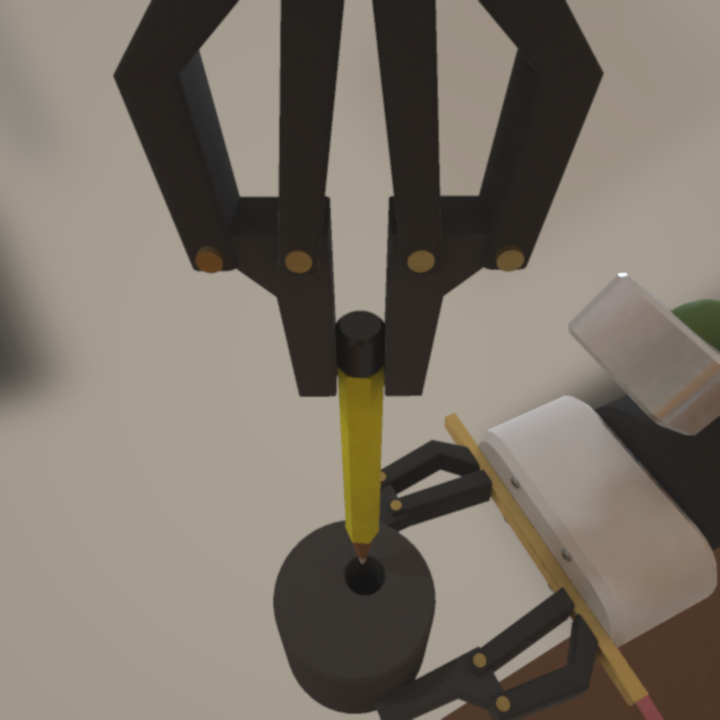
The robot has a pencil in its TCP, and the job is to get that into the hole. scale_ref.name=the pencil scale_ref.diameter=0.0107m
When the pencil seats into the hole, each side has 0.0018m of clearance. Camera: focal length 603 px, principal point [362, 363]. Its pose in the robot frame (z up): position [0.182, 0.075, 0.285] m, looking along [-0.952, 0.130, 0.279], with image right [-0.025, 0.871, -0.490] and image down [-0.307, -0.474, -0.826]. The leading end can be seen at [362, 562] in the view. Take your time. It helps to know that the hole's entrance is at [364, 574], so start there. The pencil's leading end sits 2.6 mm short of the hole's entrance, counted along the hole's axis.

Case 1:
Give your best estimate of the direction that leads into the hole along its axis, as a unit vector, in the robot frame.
[-0.92, -0.22, -0.34]
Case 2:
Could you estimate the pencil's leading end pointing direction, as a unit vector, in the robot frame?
[-0.91, -0.21, -0.34]
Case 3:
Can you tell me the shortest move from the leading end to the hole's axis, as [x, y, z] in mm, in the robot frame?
[1.3, -0.8, -3.1]
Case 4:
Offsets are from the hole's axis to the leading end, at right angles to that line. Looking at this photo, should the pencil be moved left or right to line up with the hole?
It should be moved right.
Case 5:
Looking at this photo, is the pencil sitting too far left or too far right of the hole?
It's sitting too far left.
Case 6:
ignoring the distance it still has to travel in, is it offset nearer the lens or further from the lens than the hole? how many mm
further from the lens, 3.3 mm
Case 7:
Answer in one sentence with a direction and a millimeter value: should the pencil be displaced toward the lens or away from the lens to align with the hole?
It should be displaced 3.3 mm toward the lens.
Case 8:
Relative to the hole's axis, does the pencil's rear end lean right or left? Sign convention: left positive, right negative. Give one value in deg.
0.2
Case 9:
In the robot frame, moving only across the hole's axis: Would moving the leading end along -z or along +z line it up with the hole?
-z
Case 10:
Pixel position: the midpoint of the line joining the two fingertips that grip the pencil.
[360, 376]
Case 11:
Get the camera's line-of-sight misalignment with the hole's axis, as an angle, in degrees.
22.2 deg
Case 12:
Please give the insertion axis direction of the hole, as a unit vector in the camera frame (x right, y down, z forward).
[0.00, 0.66, 0.75]
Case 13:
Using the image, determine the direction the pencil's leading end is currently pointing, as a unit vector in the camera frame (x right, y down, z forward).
[0.00, 0.67, 0.75]
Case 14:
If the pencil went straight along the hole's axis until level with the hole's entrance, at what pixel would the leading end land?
[362, 565]
